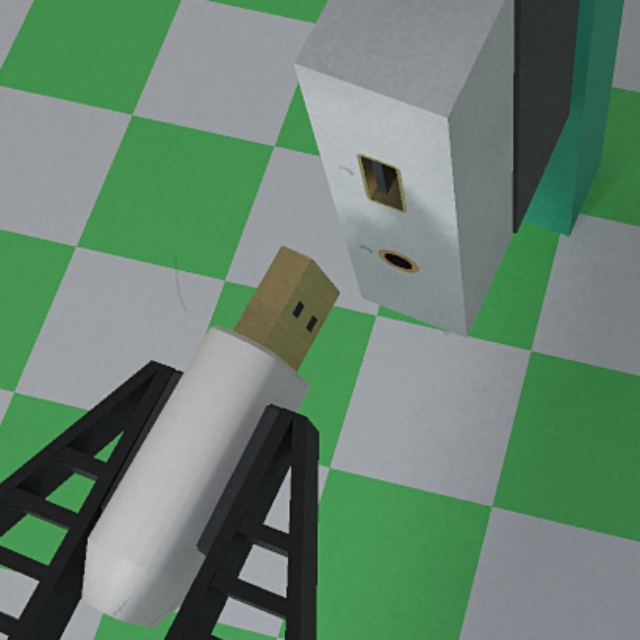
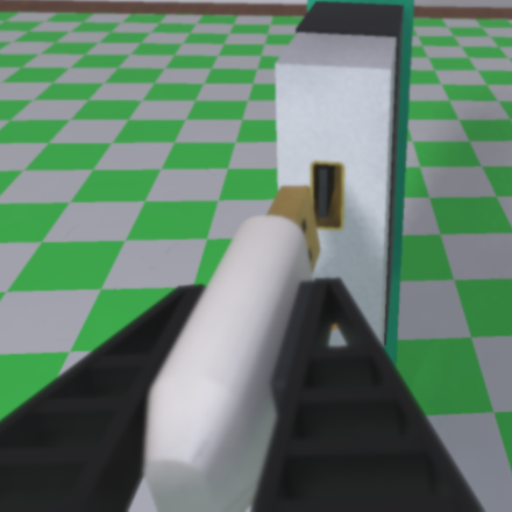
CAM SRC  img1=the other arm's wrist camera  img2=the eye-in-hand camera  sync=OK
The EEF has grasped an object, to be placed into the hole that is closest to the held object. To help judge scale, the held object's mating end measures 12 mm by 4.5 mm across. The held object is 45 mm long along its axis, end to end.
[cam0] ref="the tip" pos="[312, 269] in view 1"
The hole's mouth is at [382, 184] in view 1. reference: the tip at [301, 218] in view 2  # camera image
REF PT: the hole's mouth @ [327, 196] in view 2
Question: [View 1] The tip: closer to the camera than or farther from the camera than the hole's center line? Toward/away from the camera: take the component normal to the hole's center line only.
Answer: closer
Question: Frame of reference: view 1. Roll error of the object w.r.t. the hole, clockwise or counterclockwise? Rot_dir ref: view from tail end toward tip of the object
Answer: counterclockwise
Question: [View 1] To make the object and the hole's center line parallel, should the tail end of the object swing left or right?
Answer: right
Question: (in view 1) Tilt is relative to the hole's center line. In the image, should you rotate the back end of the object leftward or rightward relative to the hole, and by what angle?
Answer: Rightward, 2°
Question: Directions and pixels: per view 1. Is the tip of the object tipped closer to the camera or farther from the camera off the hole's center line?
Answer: closer
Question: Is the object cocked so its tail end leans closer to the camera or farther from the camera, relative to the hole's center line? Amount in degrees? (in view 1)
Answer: 6° farther
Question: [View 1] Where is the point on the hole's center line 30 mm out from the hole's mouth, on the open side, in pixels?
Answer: [280, 389]
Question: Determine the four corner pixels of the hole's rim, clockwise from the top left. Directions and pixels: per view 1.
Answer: [360, 155], [396, 168], [403, 211], [370, 198]
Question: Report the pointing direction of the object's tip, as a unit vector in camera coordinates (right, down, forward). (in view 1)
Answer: [0.43, -0.85, 0.29]
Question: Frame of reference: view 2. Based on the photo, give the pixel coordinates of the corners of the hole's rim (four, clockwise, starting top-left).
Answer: [313, 163], [341, 164], [340, 227], [313, 226]
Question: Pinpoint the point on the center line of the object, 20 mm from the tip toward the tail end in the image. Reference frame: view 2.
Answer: [262, 312]
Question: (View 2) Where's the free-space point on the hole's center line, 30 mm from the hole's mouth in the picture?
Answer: [296, 303]
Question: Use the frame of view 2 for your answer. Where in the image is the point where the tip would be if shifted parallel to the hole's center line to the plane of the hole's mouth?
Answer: [317, 171]
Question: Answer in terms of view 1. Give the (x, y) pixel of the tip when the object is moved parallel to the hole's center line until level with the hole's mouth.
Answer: [366, 162]
